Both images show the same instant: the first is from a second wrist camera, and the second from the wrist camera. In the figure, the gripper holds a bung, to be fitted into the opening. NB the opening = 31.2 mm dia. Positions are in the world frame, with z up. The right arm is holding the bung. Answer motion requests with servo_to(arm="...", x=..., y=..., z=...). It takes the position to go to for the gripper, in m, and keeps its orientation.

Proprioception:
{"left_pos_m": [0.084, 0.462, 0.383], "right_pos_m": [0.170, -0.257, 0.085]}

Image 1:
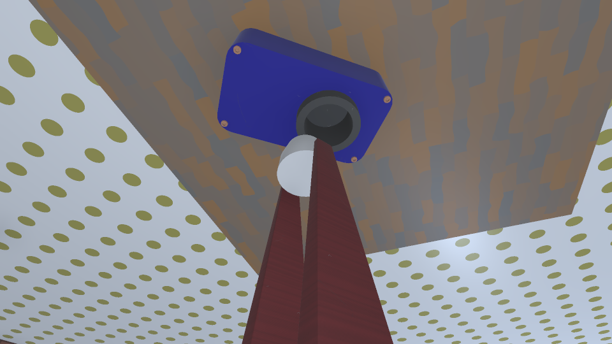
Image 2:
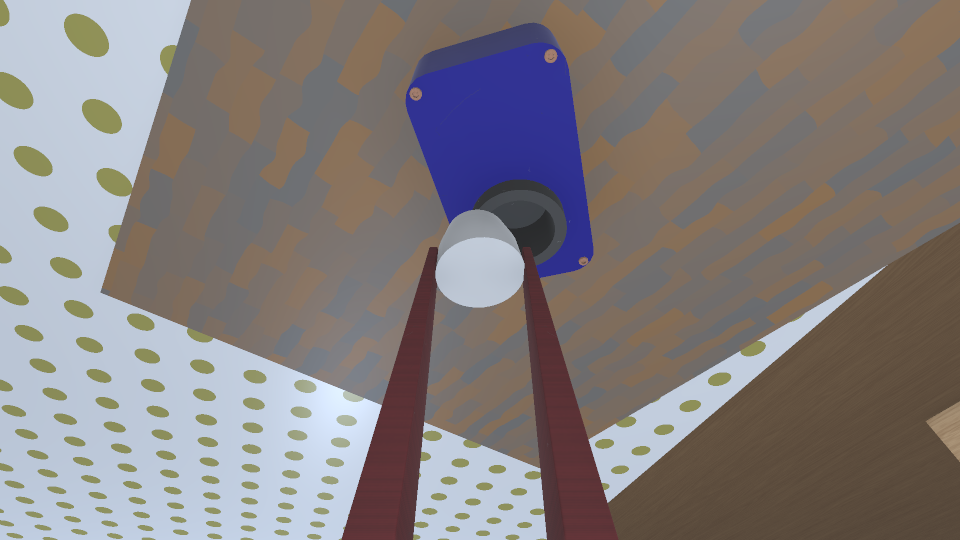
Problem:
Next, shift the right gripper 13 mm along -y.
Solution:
servo_to(arm="right", x=0.170, y=-0.270, z=0.085)
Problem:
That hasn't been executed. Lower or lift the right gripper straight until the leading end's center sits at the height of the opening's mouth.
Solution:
servo_to(arm="right", x=0.170, y=-0.257, z=0.075)
